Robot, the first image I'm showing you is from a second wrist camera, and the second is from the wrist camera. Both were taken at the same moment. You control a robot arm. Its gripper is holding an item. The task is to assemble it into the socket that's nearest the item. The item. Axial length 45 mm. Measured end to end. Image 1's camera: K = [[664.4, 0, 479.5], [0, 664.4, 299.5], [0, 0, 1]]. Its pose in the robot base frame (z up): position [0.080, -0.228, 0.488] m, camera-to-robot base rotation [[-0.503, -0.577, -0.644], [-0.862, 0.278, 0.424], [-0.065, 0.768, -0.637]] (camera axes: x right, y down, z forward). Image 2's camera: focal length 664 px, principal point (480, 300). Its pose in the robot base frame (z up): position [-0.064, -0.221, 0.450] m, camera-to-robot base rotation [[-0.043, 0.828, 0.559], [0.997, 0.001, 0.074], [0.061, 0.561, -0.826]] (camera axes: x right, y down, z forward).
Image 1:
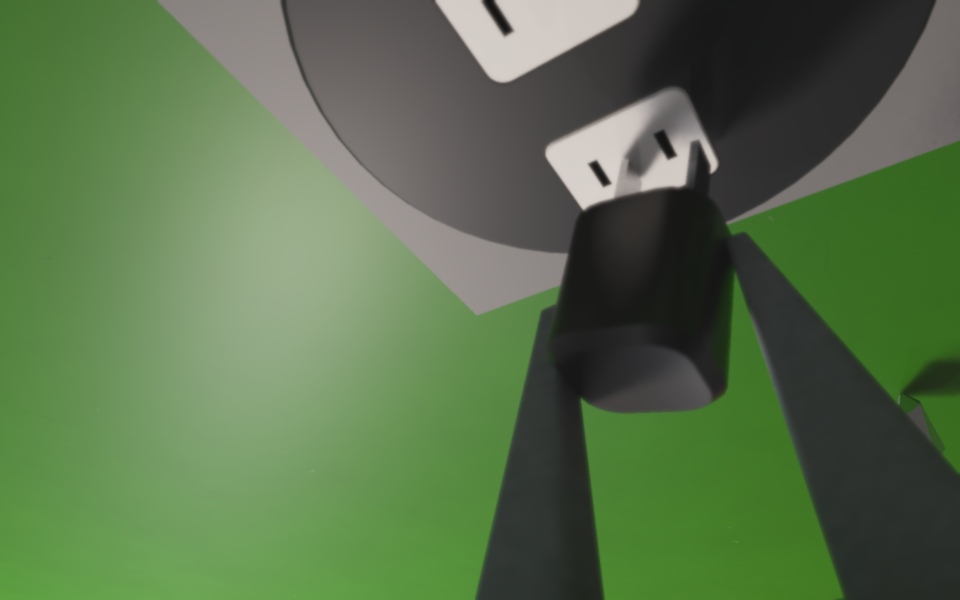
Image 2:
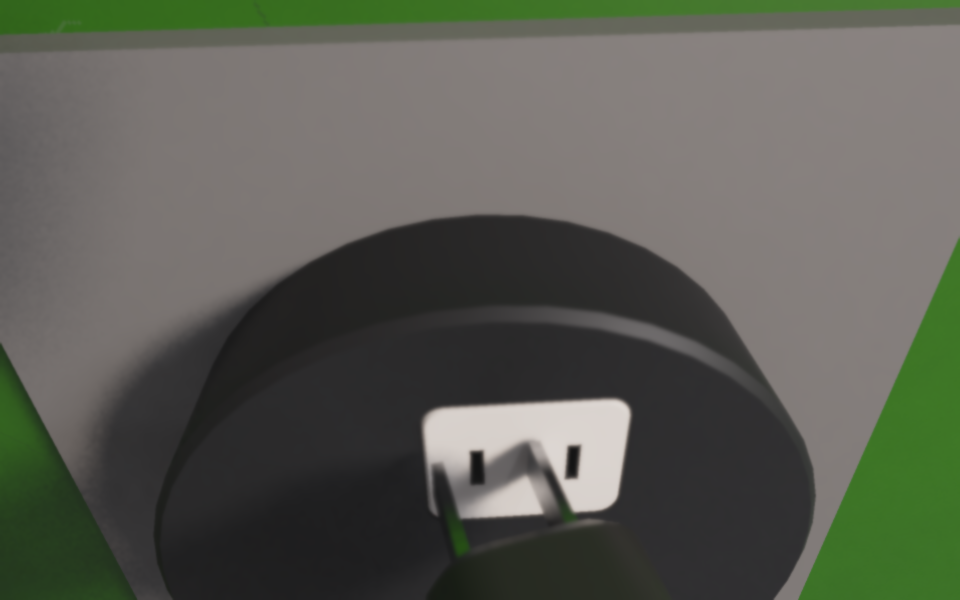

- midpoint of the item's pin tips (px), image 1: (665, 161)
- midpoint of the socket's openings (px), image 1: (632, 159)
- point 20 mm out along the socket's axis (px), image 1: (642, 238)
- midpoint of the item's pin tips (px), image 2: (485, 466)
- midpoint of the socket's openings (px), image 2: (525, 465)
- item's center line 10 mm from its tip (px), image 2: (509, 531)
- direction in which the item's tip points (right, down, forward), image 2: [-0.27, -0.56, 0.78]
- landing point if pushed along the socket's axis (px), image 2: (484, 456)
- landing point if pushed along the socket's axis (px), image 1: (664, 155)

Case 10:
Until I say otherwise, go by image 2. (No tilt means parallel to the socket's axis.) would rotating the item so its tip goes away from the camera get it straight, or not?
yes

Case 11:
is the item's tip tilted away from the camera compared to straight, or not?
no

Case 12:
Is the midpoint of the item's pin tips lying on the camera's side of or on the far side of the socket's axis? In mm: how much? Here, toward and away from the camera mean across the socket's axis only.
2.5 mm to the camera's side

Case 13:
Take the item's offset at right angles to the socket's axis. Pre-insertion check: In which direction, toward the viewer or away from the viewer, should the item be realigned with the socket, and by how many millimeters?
Away from the viewer, 2.5 mm

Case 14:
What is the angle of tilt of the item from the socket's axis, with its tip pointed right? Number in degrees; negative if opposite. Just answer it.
-12

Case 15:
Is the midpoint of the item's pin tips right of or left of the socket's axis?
left

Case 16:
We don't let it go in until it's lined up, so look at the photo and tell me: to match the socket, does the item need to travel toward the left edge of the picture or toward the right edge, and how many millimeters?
Toward the right edge, 5.1 mm
